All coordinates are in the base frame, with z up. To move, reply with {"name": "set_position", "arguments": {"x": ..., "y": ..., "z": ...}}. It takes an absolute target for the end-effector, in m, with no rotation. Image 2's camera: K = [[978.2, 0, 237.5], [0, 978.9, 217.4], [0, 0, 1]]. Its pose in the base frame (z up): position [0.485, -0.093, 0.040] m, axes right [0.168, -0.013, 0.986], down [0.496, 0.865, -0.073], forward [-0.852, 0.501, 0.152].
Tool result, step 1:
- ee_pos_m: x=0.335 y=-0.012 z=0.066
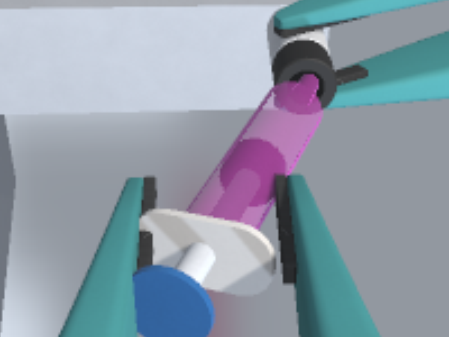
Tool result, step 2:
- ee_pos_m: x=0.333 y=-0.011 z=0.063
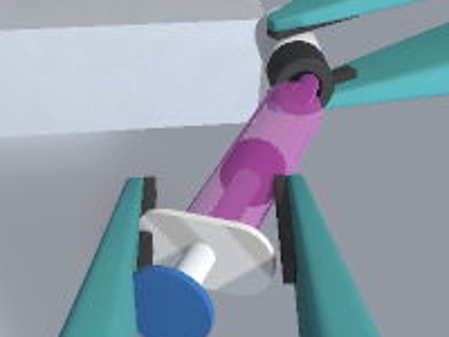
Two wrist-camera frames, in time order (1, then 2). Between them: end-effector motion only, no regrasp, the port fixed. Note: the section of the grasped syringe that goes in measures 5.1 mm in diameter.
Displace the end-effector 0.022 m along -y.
{"name": "set_position", "arguments": {"x": 0.333, "y": -0.033, "z": 0.063}}

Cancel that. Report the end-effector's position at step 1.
x=0.335 y=-0.012 z=0.066
